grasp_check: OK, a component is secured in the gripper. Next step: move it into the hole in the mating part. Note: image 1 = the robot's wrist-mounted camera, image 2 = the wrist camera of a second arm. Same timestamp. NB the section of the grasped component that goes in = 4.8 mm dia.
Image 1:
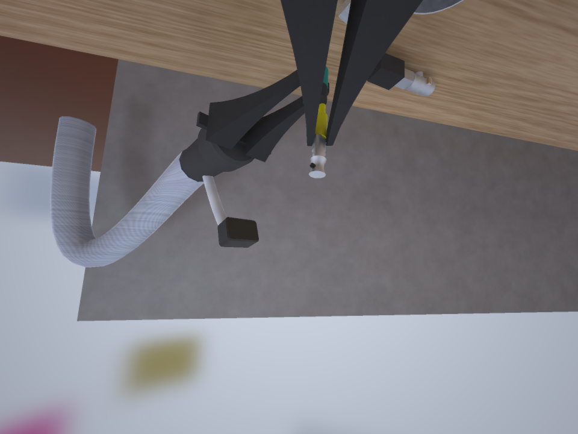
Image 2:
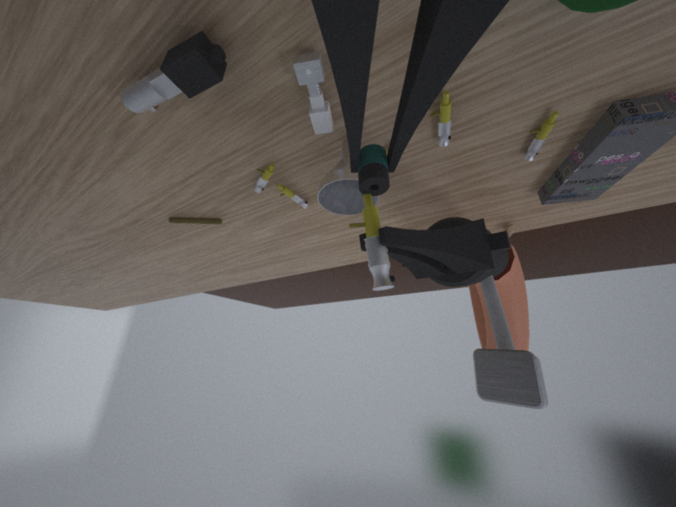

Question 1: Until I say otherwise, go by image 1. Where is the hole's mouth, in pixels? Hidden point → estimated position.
(314, 102)
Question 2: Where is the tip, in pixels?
(322, 105)
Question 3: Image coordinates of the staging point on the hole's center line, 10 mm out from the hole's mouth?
(314, 115)
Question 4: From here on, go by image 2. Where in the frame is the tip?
(367, 196)
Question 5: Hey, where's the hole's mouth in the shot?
(374, 187)
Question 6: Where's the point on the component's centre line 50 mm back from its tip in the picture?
(382, 282)
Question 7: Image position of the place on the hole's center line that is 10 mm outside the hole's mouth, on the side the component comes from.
(375, 202)
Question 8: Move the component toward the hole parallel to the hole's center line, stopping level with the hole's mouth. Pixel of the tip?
(367, 192)
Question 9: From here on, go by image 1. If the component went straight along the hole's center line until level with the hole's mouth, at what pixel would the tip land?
(322, 102)
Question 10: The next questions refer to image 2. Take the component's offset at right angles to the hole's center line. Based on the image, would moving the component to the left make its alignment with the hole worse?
Yes
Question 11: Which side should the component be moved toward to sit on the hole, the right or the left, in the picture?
right
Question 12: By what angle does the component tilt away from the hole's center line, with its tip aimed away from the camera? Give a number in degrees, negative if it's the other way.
-4.6
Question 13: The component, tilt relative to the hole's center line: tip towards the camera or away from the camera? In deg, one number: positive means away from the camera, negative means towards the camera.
-4.6
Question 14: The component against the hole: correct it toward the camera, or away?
toward the camera
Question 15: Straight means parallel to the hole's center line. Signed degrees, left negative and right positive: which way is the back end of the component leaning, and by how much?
+5.2°
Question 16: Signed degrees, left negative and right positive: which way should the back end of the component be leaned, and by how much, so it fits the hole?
-5.2°
